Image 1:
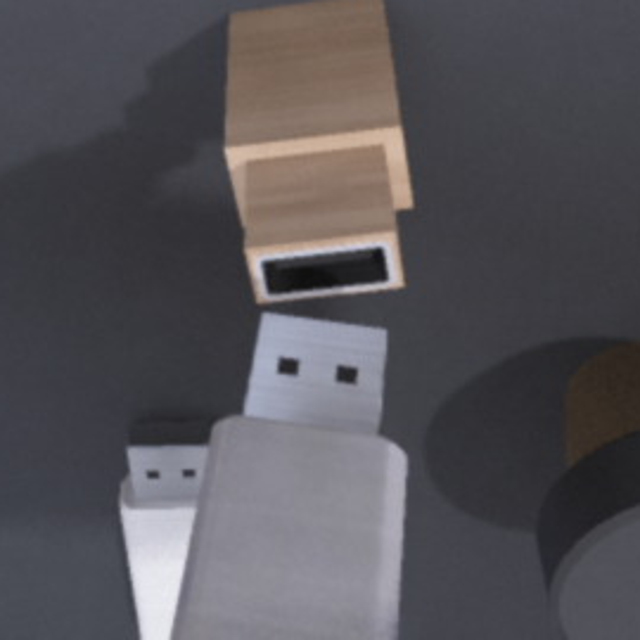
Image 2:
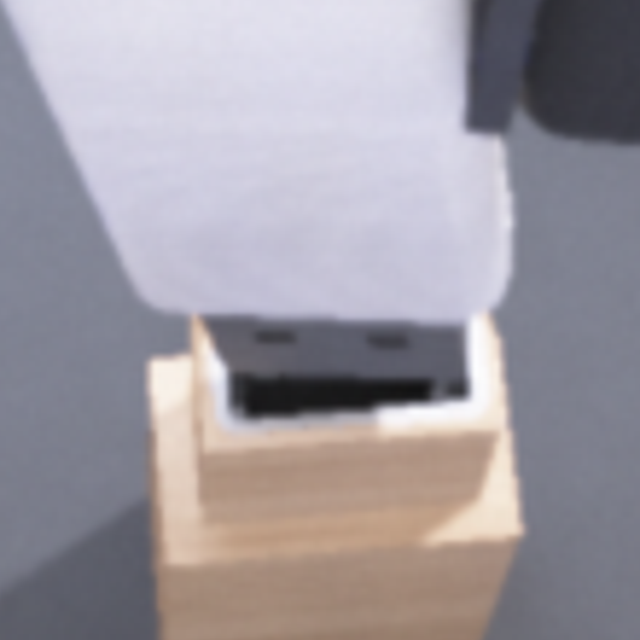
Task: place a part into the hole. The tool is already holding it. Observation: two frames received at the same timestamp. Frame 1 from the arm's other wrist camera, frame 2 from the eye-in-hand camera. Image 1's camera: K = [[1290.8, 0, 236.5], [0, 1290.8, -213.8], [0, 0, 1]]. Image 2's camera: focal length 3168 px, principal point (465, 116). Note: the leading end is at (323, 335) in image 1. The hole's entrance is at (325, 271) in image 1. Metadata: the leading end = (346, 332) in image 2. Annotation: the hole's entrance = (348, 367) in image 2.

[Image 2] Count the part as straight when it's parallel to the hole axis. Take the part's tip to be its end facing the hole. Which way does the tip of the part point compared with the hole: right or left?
Right
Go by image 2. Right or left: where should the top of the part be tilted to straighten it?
right
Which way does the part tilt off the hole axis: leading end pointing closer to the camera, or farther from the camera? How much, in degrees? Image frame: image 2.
3° farther
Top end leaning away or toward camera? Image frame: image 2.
toward
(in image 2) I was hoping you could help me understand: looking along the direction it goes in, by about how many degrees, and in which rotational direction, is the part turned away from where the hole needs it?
10° clockwise
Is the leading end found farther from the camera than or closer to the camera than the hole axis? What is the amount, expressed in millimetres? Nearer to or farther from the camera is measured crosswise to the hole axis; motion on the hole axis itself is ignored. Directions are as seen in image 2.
0.8 mm closer
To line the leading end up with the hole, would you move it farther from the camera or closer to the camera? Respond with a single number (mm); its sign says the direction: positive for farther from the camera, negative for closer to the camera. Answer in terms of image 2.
0.8
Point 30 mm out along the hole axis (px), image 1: (341, 566)
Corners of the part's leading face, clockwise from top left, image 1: (261, 310), (388, 327), (385, 360), (260, 342)
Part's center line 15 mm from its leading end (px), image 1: (304, 482)
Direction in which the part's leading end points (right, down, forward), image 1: [0.17, -0.46, 0.87]
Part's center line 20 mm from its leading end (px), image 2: (302, 180)
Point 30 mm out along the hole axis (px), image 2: (390, 126)
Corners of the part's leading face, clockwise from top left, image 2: (227, 284), (474, 293), (468, 382), (218, 372)
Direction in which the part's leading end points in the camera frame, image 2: [0.06, 0.39, 0.92]
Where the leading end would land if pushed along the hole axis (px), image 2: (338, 381)
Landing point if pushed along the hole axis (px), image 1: (320, 276)
